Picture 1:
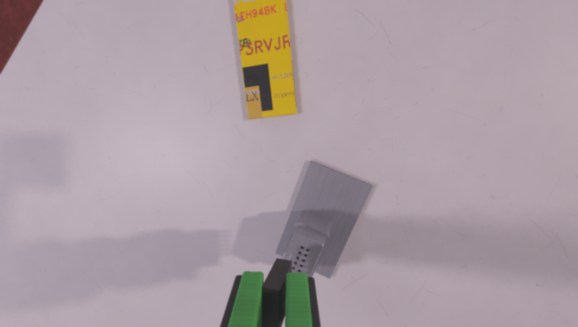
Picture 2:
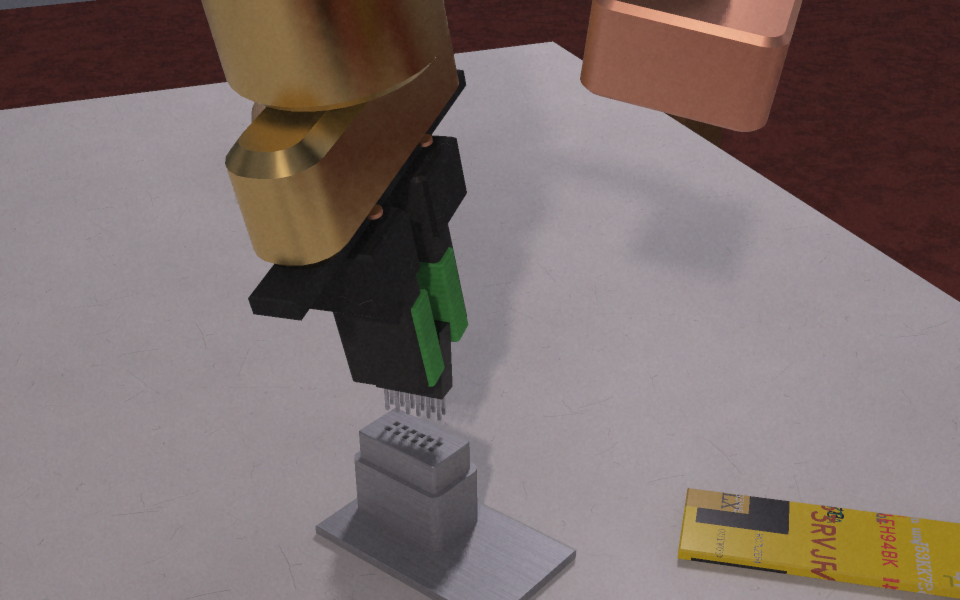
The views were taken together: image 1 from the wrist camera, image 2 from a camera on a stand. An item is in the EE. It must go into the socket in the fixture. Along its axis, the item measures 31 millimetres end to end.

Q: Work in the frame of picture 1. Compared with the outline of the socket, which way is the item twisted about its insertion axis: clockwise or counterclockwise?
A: It's twisted counterclockwise.
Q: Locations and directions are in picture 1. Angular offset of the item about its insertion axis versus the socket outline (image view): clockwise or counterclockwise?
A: counterclockwise
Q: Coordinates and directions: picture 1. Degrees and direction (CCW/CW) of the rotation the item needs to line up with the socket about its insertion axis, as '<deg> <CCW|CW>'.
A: 18 CW
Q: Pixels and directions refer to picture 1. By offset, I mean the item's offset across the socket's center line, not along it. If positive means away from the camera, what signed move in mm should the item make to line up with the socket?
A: -2.9 mm
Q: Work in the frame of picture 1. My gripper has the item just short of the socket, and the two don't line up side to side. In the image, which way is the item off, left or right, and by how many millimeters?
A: Left, 4.6 mm
